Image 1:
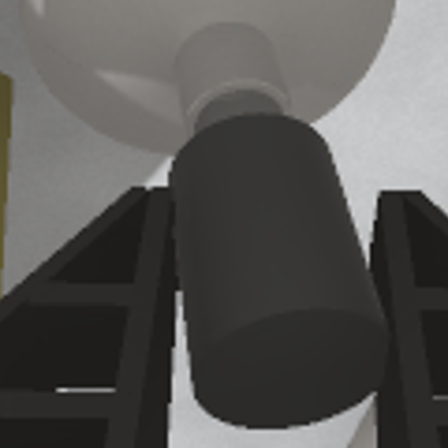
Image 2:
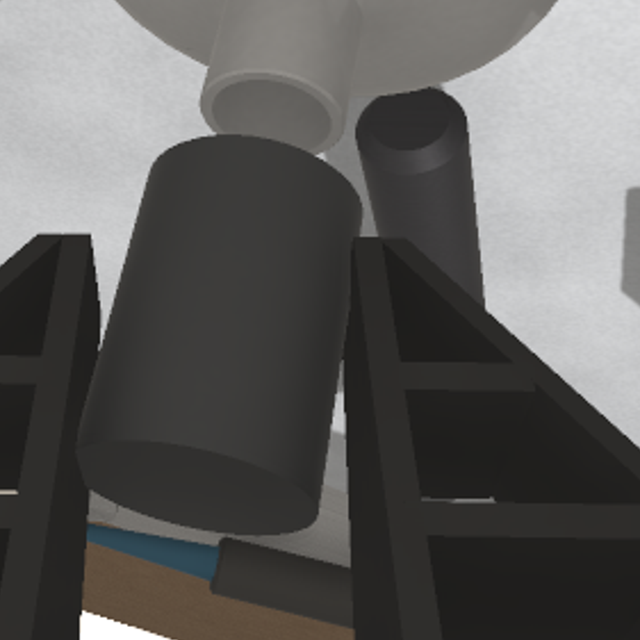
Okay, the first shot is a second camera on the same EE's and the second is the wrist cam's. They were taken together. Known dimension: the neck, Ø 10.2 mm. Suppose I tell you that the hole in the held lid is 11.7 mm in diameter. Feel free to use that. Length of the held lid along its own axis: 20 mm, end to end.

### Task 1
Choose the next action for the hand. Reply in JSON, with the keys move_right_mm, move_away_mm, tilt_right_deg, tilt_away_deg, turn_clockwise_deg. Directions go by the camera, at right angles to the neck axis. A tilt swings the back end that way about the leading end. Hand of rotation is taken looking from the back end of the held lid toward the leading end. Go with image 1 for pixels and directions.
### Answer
{"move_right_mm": 0.1, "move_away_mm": 0.0, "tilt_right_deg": 0, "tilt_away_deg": 0, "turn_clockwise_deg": 0}
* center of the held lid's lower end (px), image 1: (250, 175)
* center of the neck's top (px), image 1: (240, 126)
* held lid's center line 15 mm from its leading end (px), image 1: (281, 315)
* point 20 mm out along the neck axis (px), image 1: (279, 298)
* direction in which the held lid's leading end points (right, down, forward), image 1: [-0.16, -0.67, 0.73]
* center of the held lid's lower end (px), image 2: (254, 197)
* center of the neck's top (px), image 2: (271, 118)
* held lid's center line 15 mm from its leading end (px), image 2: (209, 408)
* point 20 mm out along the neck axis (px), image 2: (212, 385)
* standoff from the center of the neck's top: 7 mm
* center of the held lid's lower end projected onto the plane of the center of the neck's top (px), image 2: (272, 118)
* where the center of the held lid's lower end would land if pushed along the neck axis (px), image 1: (239, 126)
